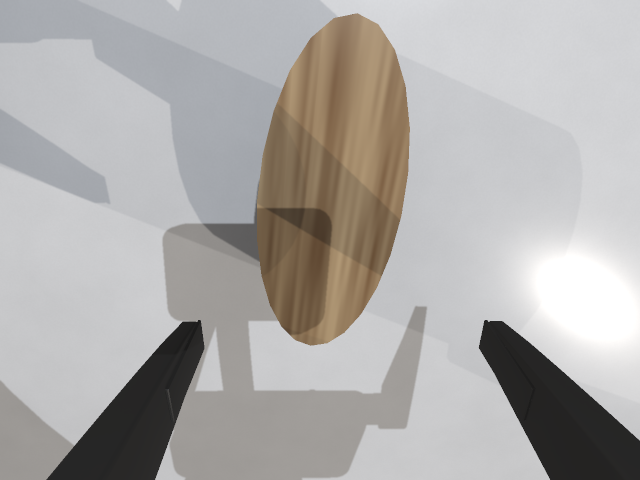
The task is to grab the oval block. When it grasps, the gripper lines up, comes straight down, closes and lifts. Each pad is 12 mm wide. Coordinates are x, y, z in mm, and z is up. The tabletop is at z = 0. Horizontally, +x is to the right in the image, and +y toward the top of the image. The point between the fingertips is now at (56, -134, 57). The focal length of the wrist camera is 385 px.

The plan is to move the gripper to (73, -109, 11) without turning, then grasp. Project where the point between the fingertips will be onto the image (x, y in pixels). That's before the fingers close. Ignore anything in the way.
(375, 223)

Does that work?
Yes.

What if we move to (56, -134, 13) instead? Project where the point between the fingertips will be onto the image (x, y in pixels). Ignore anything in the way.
(335, 275)

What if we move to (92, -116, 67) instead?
(461, 306)

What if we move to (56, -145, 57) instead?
(343, 359)

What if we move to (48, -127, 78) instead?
(323, 357)

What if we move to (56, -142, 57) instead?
(342, 352)

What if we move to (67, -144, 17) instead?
(360, 299)

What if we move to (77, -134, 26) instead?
(387, 290)
